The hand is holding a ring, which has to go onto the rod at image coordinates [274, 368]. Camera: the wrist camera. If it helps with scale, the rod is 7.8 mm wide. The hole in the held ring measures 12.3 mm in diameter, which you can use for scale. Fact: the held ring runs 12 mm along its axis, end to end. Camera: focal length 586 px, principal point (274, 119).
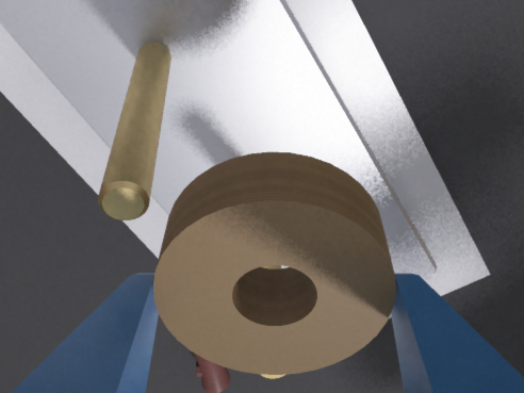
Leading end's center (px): (274, 241)
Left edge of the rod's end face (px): (258, 370)
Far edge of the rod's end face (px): (275, 378)
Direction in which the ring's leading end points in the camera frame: [0.00, -0.50, 0.87]
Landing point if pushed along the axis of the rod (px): (273, 234)

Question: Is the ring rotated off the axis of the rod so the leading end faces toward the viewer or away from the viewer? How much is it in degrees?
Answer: 1 degree away

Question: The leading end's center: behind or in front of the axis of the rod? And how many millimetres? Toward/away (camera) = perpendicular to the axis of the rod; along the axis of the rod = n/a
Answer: 34.2 mm in front

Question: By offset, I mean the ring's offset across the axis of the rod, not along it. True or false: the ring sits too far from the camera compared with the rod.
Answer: False

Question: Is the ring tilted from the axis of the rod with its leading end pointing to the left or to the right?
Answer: Right

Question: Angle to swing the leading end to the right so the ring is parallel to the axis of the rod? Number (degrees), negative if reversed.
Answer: -5
